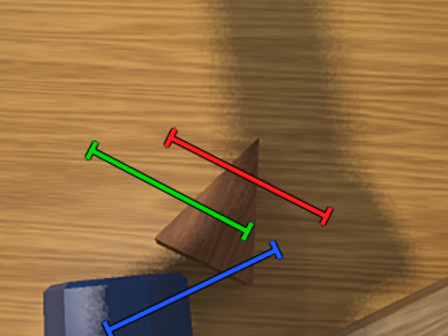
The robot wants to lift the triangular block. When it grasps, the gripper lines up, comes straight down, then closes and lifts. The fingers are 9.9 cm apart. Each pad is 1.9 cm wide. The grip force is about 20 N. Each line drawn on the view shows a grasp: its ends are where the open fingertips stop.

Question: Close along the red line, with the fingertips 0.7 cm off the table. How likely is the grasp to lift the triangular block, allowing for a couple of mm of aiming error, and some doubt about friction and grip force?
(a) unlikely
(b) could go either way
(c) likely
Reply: c
